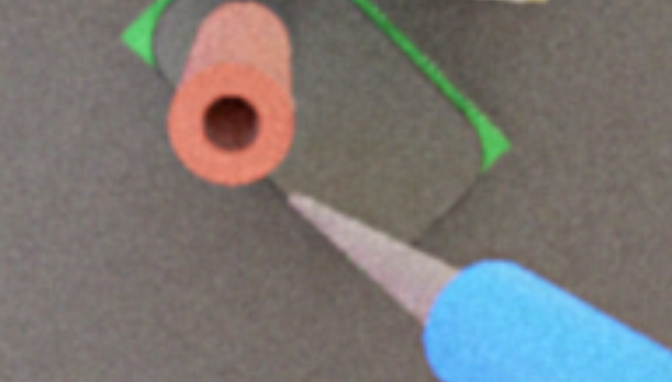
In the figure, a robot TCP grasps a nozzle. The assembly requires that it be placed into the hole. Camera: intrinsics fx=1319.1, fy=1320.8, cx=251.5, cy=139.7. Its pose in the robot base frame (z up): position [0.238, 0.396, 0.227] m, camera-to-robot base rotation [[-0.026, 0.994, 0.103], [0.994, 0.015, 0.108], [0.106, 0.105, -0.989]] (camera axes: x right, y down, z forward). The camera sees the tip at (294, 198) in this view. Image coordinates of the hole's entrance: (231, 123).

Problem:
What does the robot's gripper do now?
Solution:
Swing the nozzle's back end 21.5° to the left, pivoting on its tip. Move the nozzle 7.6 mm to the left and 7.1 mm toward the top of the picture. Then slide it straight in.
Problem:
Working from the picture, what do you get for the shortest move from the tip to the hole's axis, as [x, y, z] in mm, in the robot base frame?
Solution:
[-6.9, -7.8, -0.1]
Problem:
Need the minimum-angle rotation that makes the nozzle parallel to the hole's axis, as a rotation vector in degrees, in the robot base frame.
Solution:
[21, 1, -3]
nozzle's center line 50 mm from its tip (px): (525, 353)
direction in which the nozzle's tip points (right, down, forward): [-0.35, -0.21, 0.91]
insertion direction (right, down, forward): [0.02, -0.23, 0.97]
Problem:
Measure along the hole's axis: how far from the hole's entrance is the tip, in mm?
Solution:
Hard to tell from nearly end-on: roughly 0 to 14 mm. A look from the side would help.
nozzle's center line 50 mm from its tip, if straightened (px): (303, 369)
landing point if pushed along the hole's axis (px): (293, 180)
